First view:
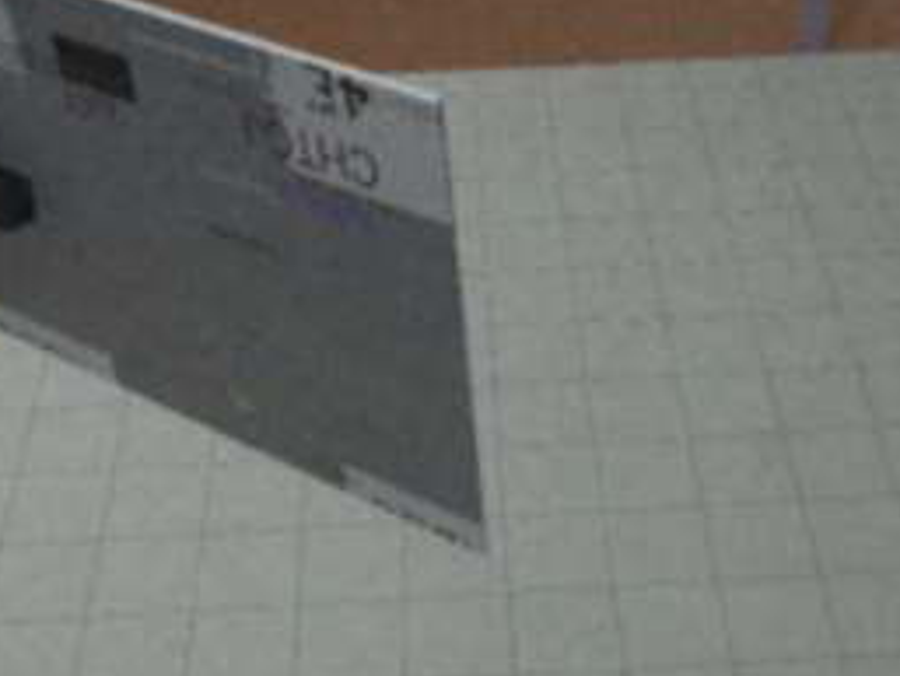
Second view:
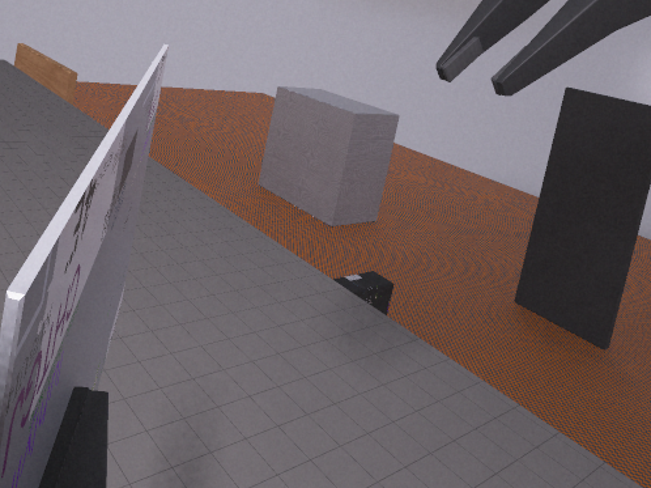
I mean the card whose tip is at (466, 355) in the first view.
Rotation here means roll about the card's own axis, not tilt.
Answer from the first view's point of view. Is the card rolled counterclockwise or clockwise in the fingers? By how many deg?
Counterclockwise, 8°
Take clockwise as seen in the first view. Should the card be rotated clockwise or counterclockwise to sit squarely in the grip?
Clockwise
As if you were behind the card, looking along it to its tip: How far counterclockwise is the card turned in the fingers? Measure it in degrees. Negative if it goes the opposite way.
-8
